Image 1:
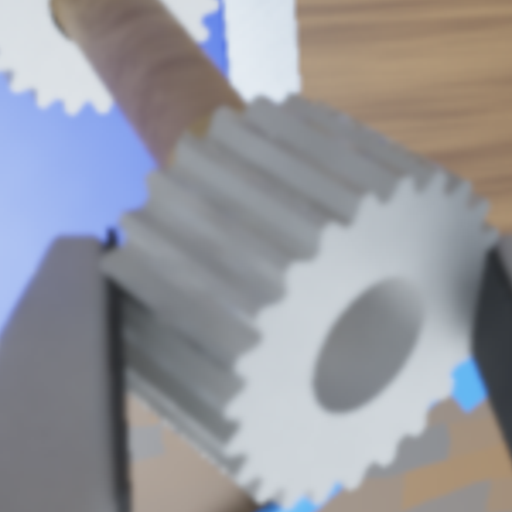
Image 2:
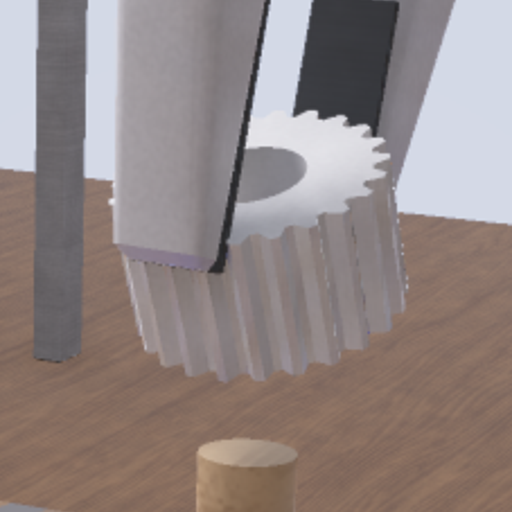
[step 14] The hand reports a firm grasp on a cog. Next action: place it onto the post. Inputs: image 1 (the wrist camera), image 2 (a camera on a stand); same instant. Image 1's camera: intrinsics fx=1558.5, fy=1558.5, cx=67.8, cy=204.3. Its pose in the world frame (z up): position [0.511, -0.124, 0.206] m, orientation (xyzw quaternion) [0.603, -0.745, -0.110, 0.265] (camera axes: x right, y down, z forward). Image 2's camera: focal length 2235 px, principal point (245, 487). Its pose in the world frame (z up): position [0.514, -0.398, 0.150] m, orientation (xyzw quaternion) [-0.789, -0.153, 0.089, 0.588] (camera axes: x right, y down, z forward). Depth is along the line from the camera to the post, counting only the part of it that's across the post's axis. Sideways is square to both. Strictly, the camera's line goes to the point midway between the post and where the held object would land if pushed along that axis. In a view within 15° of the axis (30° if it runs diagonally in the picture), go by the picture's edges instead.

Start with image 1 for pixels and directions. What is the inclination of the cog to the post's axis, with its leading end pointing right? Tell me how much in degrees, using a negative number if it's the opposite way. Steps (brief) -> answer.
Leading end at (231, 252)
10 mm back along its center line: (308, 305)
If it were straight, that would be at (272, 312)
The difference has a component of 33.5 px right
At about 11.74 px/mm, that's 33.5 / 11.74 = 2.9 mm
Its rear end leans asin(2.9 / 10) = 17° that way, so its leading end points left
=> -17
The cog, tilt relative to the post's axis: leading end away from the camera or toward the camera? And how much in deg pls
13 degrees toward
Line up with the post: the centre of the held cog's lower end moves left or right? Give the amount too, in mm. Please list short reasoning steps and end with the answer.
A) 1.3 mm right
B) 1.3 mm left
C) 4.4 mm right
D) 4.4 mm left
Leading end at (231, 252), post at (222, 161)
Gap along the axis ≈ 16.3 mm
Pushed straight on, it lands at (174, 169)
Its miss has a component of 44.0 px left
Scale that way ≈ 10.1 px/mm
Offset = 44.0 / 10.1 = 4.4 mm
=> C
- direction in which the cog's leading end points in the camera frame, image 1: [-0.59, -0.43, 0.68]
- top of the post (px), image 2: (247, 452)
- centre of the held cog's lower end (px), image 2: (272, 307)
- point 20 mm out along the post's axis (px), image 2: (254, 282)
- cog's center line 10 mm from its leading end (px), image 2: (258, 231)
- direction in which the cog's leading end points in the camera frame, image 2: [0.16, 0.81, 0.56]
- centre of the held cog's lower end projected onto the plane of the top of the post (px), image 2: (266, 442)
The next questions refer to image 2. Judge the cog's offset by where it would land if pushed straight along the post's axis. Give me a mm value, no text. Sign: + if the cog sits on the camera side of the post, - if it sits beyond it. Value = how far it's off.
-4.6
